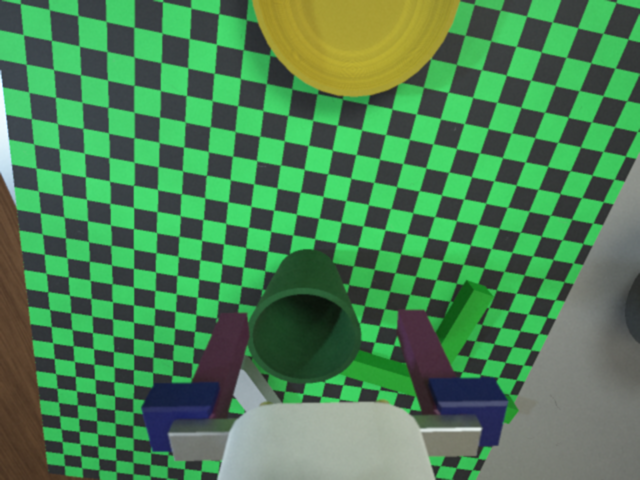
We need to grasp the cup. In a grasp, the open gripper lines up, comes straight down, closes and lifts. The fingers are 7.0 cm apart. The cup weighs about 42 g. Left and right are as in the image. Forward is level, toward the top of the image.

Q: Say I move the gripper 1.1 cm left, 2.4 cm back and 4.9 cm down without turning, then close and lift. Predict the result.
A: It's held firmly, and lifts cleanly.
